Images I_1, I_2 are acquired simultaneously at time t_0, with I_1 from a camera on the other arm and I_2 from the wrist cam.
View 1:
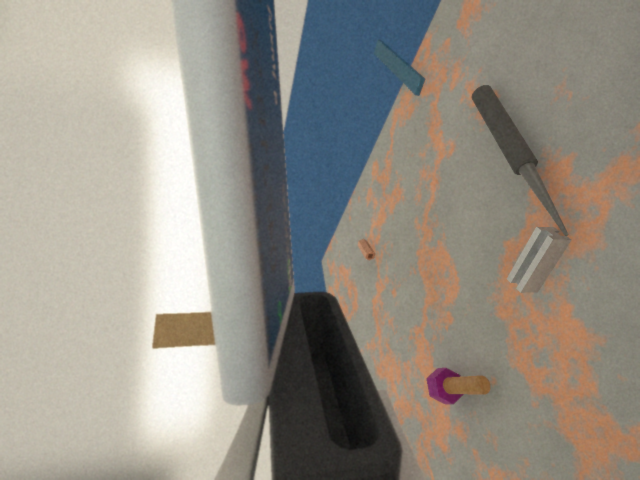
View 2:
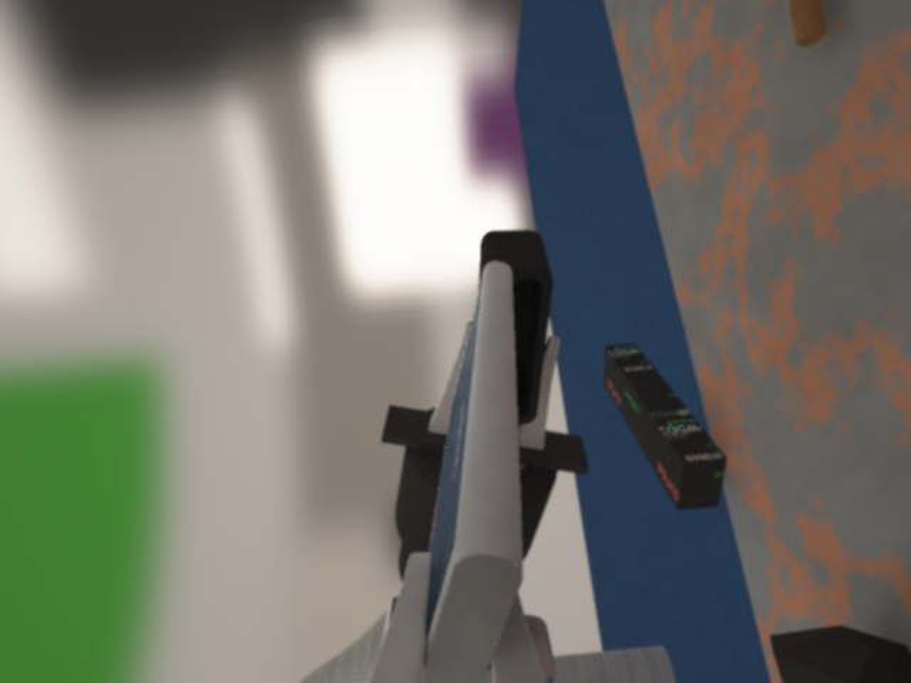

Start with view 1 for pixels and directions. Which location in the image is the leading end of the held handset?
(268, 329)
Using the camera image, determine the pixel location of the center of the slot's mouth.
(328, 348)
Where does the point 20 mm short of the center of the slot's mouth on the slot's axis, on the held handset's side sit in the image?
(329, 285)
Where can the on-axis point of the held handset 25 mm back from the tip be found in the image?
(261, 248)
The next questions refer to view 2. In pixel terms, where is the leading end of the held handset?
(480, 342)
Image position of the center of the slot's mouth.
(521, 354)
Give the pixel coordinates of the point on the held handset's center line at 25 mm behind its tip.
(477, 376)
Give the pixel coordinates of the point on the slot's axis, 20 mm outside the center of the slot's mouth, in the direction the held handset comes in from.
(525, 385)
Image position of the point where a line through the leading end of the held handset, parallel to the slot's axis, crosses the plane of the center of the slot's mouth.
(480, 337)
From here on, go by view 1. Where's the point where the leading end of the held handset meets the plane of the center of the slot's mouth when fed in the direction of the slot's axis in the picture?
(268, 338)
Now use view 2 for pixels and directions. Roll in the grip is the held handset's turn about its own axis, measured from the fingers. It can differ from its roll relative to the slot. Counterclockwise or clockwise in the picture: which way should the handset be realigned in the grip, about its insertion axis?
counterclockwise
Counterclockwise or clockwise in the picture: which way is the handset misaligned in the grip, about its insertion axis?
clockwise
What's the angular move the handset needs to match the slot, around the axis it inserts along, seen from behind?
11 degrees counterclockwise
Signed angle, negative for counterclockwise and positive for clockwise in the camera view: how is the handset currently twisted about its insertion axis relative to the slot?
11°
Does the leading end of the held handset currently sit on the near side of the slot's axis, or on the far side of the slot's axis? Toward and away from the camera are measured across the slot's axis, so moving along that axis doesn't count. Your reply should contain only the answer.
near side
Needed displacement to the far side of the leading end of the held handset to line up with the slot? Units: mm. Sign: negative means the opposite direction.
9.3
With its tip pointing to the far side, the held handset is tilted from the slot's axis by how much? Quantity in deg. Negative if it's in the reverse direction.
6
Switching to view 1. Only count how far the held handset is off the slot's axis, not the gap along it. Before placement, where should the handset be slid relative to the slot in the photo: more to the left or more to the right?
It should be slid more to the right.
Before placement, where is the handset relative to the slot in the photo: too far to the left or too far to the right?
It's too far to the left.
